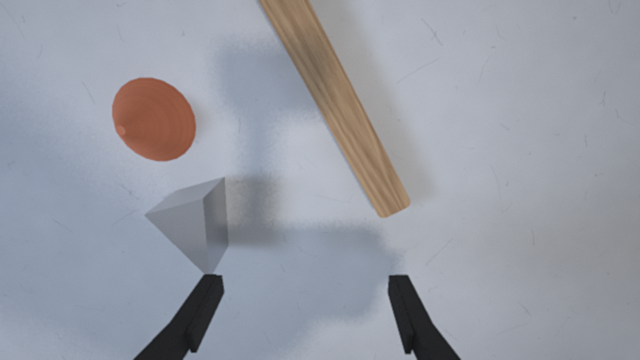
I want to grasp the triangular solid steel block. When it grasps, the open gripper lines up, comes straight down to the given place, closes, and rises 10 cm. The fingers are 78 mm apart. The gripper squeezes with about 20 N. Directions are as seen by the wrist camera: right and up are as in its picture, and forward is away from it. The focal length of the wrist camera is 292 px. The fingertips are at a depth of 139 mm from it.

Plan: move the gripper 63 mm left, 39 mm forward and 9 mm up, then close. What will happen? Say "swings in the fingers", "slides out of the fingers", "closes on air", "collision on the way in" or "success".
success

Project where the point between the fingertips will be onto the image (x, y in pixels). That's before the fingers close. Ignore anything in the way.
[205, 246]
